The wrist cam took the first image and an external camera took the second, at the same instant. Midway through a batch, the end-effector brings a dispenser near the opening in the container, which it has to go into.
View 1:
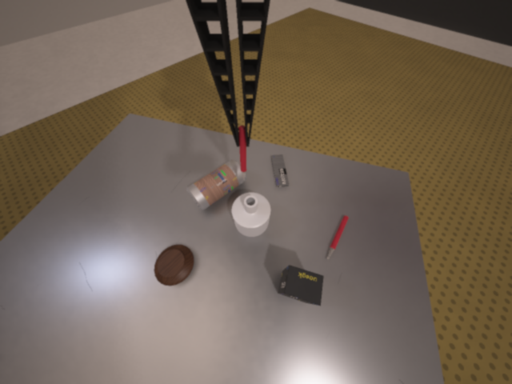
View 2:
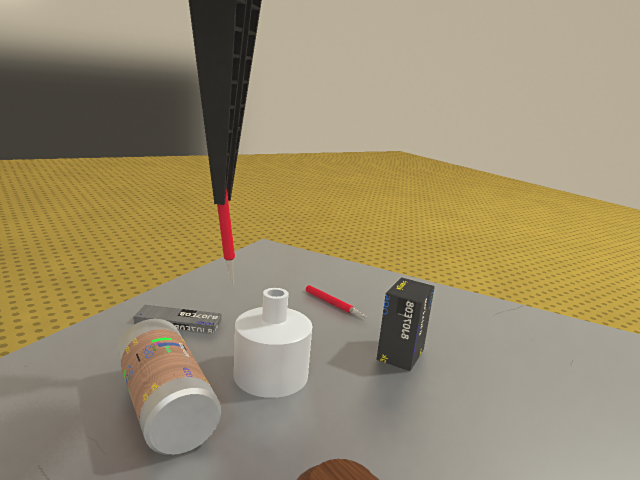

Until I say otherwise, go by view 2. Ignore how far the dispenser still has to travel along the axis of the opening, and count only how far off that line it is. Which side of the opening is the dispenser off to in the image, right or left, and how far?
Left, 26 mm
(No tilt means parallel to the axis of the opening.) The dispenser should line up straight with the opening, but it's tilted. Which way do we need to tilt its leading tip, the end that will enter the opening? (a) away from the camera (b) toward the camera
a
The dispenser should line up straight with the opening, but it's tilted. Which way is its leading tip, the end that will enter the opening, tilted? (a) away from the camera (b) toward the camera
b
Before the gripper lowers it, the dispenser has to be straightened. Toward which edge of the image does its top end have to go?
Right
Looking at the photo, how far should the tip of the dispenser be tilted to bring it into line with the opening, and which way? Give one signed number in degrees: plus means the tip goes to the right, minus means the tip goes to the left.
-8°
